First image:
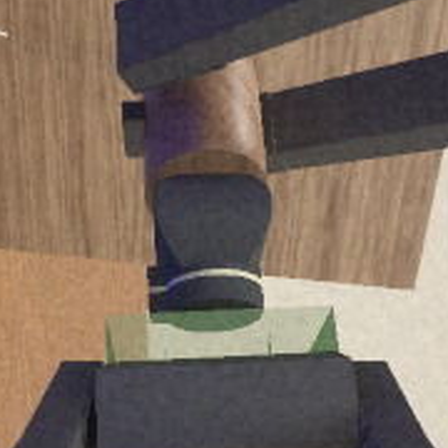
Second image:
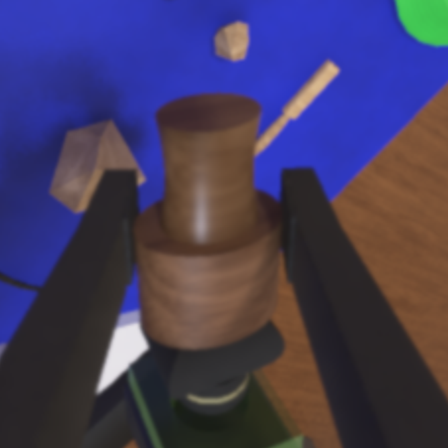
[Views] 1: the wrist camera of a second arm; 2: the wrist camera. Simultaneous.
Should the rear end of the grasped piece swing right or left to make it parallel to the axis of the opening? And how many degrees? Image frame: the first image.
0°
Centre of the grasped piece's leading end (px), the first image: (215, 316)
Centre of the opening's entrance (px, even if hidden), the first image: (215, 341)
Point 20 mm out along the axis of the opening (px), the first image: (208, 241)
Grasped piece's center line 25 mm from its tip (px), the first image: (206, 195)
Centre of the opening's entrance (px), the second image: (210, 396)
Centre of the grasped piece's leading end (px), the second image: (210, 383)
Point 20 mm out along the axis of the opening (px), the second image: (209, 336)
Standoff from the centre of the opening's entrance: 4.7 mm
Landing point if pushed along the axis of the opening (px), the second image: (210, 396)
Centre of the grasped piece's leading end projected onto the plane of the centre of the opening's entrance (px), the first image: (217, 341)
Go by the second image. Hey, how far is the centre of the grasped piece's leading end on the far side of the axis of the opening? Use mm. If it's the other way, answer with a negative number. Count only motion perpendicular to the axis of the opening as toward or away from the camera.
-0.2
